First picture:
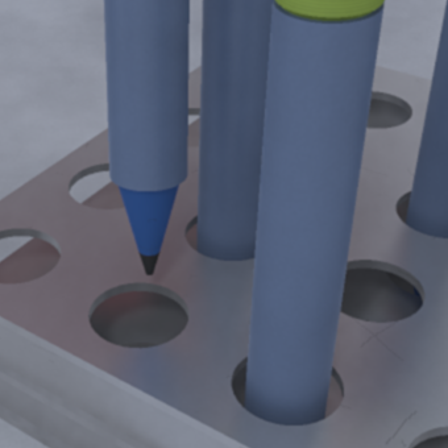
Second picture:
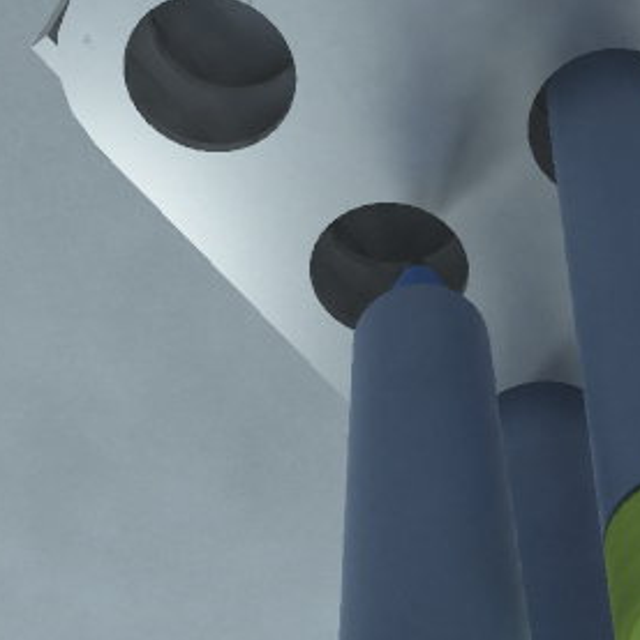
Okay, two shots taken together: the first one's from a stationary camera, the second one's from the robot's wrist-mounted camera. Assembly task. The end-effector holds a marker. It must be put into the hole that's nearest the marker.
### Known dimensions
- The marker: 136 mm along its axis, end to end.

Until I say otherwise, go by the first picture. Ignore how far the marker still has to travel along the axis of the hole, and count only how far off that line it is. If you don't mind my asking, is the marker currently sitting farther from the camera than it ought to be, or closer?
farther

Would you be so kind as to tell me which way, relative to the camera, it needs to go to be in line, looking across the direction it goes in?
Toward the camera

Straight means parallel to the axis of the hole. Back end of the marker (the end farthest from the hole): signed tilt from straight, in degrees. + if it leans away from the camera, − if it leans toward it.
7°

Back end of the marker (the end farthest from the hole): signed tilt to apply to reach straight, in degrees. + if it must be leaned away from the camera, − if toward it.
-7°

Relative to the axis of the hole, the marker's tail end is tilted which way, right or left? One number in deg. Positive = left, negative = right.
0

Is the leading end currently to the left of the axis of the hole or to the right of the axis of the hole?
Right

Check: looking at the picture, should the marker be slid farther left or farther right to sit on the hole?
Farther left

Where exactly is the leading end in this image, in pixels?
(149, 273)

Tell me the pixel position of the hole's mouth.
(138, 314)

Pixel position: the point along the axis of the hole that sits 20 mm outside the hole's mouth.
(137, 246)

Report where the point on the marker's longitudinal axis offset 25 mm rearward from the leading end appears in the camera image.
(148, 178)

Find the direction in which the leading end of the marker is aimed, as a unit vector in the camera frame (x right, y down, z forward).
[0.05, 0.86, 0.51]

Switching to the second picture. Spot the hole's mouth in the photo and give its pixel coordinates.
(389, 272)

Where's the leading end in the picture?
(417, 263)

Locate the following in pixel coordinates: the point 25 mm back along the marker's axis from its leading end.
(421, 342)

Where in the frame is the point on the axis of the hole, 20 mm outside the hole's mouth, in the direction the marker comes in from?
(384, 347)

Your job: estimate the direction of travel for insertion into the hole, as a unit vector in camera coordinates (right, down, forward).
[0.00, -0.53, 0.85]

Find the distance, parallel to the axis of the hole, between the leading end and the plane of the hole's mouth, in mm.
6.9 mm

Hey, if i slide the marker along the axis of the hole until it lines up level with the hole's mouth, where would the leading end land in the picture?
(418, 239)

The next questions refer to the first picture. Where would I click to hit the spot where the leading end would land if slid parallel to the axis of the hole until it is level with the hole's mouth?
(149, 296)

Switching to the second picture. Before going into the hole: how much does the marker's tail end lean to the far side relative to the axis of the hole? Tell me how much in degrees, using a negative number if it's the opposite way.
-7
